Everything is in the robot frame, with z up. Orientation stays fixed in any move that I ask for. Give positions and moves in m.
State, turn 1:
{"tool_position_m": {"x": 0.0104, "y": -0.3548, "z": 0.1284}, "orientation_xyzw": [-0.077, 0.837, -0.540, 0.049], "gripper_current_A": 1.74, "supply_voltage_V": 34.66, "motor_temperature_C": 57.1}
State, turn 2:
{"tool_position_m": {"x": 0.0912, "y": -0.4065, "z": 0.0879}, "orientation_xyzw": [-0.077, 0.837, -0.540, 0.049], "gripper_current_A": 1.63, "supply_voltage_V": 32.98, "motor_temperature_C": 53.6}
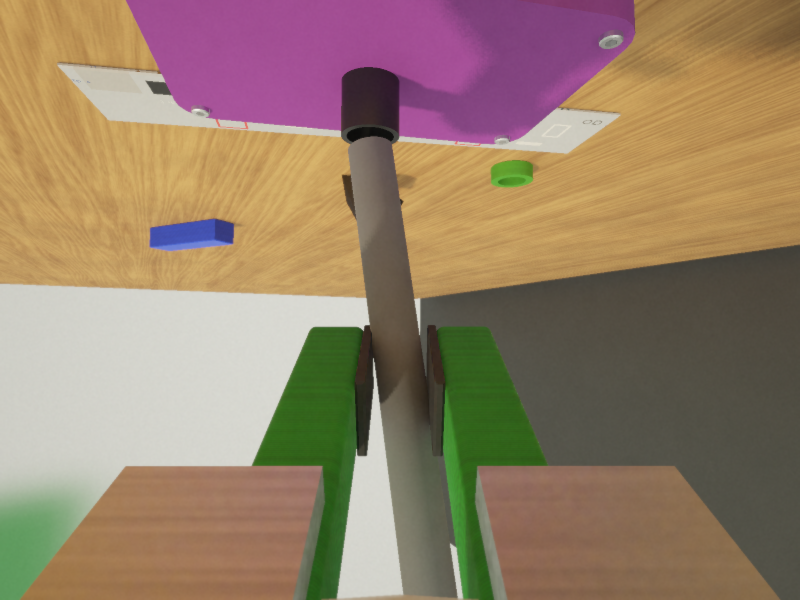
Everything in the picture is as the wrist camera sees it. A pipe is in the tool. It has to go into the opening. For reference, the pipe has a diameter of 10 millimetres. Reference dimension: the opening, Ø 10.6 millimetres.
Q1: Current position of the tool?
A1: {"x": 0.0912, "y": -0.4065, "z": 0.0879}

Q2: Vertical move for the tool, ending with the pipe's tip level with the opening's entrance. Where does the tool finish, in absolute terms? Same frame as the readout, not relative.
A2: {"x": 0.0912, "y": -0.4065, "z": 0.0851}

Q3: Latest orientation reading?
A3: [-0.077, 0.837, -0.540, 0.049]

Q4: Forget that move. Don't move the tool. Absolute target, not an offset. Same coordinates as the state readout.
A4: {"x": 0.0912, "y": -0.4065, "z": 0.0879}
